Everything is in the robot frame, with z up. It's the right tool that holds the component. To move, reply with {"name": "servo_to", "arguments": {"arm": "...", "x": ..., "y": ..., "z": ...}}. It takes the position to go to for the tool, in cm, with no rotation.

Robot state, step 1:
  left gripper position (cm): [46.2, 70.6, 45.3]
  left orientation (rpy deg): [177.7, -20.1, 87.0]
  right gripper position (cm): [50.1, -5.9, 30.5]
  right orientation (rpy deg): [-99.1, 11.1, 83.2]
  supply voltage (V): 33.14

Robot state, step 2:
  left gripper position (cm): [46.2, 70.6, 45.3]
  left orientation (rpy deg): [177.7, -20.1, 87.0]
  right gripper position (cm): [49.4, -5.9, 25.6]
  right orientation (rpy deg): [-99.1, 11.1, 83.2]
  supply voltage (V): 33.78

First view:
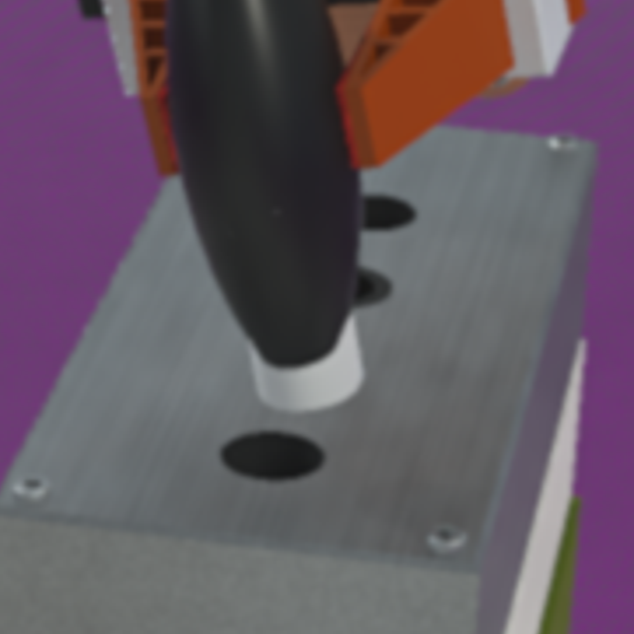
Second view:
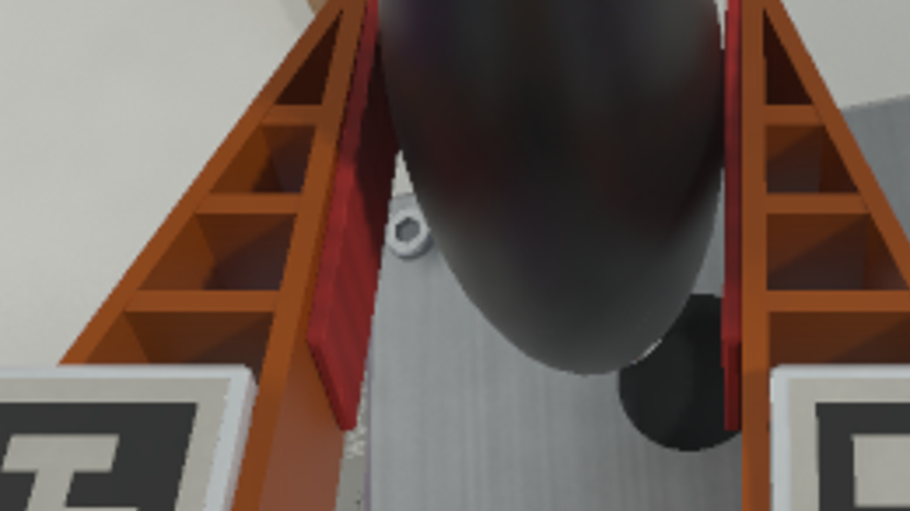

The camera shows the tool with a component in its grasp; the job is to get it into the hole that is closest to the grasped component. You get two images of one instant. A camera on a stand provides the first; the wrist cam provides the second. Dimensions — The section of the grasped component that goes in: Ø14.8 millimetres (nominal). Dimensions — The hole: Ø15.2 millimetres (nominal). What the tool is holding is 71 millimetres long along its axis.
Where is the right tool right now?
[49.4, -5.9, 25.6]
